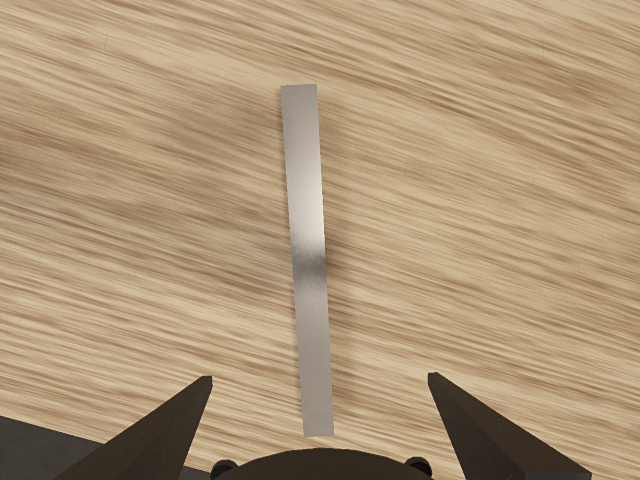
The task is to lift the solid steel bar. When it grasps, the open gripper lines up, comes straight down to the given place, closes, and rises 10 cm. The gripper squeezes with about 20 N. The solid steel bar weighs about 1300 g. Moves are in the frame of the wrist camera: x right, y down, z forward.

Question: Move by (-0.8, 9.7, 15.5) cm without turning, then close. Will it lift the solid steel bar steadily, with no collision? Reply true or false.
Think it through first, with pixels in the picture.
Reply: Open fingertips: (261, 421) and (358, 420)
Their height above the table: 1.4 cm
Way in: clear.
The fingers overlap it by 1.2 cm from their tips.
Width at the pads: 2.3 cm
Once gripped, the pads press on it head-on.
Weight: about 1300 g
Center of mass: (310, 271), 12.7 cm horizontally from the middle of where it's gripped
That's more twist than the pads can resist.
Answer: false

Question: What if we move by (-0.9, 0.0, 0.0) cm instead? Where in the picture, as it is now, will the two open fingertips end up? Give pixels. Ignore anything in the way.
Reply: (189, 380) and (404, 377)

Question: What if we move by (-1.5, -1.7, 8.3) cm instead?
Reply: (229, 297) and (360, 295)

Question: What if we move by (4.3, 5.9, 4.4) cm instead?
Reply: (326, 462) and (486, 460)
